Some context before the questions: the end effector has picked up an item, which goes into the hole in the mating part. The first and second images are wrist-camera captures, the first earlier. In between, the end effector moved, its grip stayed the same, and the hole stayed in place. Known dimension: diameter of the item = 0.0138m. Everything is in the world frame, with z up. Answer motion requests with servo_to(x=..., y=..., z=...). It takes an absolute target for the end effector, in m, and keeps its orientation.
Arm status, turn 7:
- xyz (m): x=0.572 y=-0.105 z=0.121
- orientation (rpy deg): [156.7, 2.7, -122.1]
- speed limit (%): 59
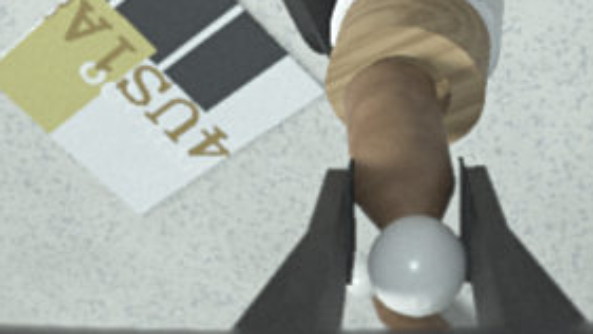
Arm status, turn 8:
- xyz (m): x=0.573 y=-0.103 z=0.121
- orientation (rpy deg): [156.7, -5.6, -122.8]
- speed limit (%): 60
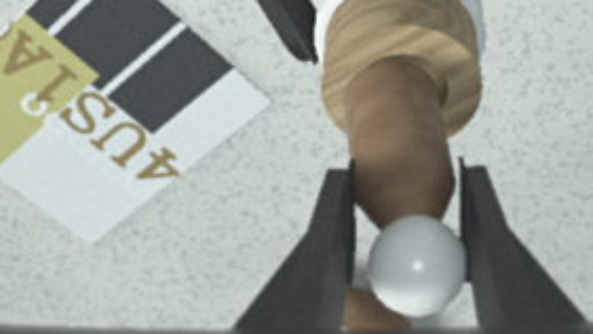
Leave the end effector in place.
servo_to(x=0.573, y=-0.103, z=0.121)

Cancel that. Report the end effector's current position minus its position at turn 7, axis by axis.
x=0.001 y=0.002 z=0.000

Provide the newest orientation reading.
[156.7, -5.6, -122.8]
